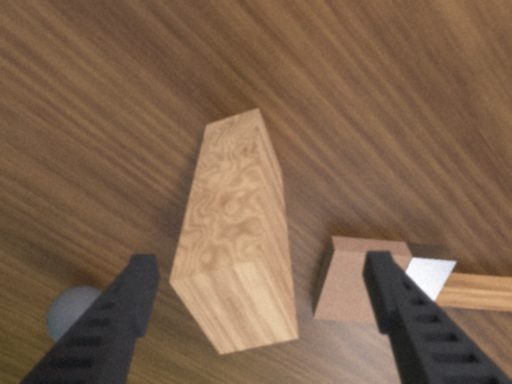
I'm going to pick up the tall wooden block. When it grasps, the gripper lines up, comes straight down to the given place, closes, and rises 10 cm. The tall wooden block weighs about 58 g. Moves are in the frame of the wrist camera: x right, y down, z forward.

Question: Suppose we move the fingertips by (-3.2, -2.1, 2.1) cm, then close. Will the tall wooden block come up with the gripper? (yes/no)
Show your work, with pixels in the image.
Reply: Open fingertips: (79, 192) and (251, 189)
Their height above the table: 6.5 cm
Way in: a finger hits the tall wooden block at (255, 274).
Answer: no
